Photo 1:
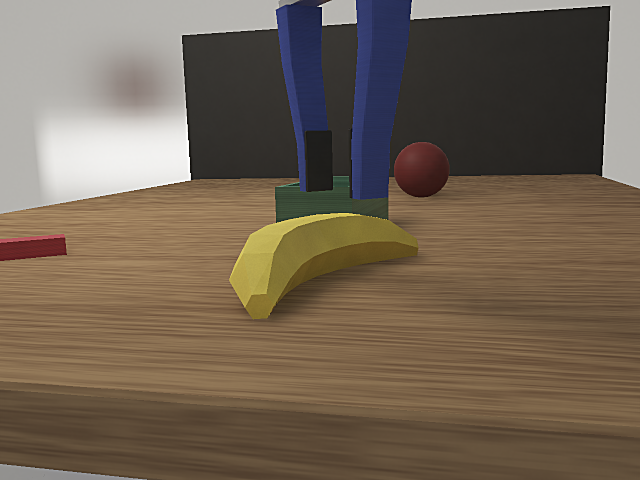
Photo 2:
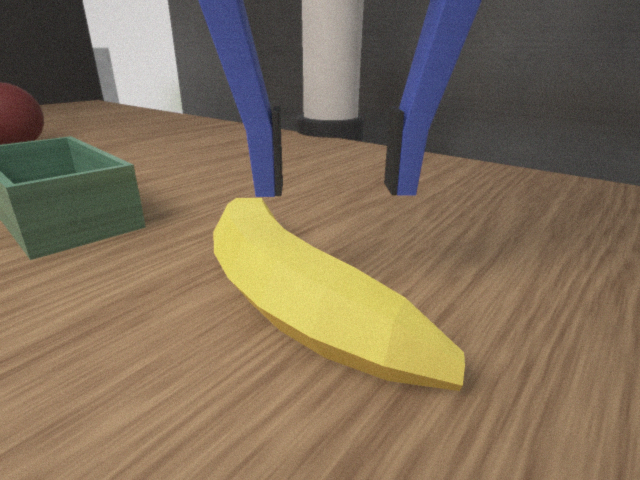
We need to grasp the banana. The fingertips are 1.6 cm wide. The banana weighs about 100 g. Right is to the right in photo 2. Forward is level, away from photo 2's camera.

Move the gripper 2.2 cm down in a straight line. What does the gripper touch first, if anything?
The banana
